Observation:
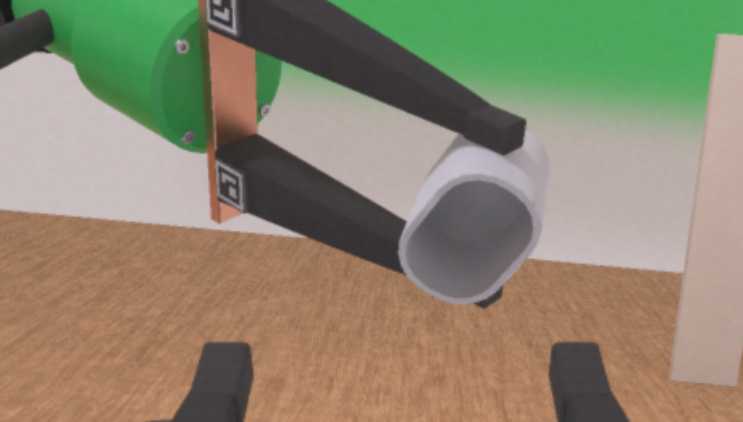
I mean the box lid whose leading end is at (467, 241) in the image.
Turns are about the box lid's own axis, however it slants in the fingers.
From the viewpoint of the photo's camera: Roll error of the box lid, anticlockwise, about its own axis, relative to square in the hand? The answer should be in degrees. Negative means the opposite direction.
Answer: -29.0
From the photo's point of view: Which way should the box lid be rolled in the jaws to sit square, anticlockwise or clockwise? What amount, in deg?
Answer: 29.0 degrees anticlockwise
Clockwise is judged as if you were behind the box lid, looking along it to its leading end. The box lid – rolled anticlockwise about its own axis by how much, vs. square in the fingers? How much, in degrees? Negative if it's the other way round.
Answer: +29.0
